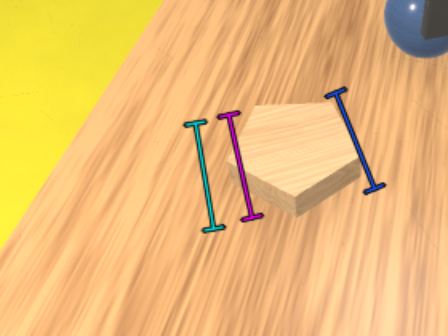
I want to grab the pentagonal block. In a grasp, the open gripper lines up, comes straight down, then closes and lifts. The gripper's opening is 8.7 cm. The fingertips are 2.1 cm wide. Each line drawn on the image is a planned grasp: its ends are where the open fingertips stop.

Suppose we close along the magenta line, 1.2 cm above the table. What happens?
It slips out as the fingers close.
